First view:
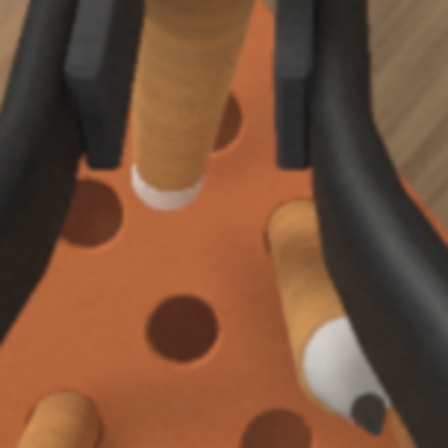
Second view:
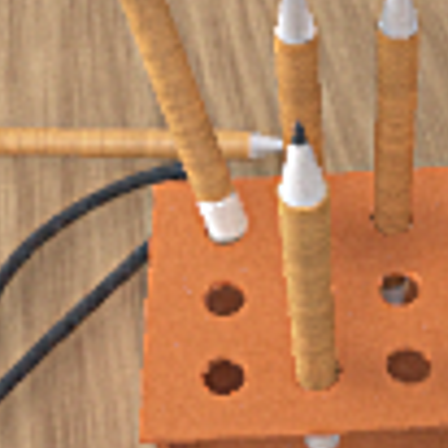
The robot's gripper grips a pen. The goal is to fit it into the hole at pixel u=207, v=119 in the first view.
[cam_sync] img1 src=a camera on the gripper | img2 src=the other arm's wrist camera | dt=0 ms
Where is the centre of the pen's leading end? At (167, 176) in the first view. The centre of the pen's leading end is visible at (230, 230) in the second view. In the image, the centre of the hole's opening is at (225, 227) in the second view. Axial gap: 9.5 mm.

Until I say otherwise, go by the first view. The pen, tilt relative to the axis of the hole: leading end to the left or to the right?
left

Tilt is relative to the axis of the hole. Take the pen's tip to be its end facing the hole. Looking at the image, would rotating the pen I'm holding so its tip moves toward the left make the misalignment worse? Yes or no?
Yes

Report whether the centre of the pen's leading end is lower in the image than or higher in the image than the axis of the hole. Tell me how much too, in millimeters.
lower, 7.0 mm

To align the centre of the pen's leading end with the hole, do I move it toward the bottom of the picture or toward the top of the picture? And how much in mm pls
up, 7.0 mm

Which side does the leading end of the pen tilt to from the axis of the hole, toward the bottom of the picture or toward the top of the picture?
down

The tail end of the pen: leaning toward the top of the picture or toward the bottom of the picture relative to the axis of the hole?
up
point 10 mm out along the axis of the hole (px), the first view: (205, 124)
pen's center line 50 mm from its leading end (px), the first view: (184, 62)
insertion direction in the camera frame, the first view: [-0.09, -0.03, 1.00]
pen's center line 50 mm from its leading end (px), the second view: (163, 54)
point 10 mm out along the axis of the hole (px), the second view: (221, 203)
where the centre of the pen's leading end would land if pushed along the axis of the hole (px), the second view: (234, 253)
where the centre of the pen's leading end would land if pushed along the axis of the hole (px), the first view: (171, 168)

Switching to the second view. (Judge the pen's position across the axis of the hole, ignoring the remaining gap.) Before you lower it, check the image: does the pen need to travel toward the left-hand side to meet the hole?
Yes
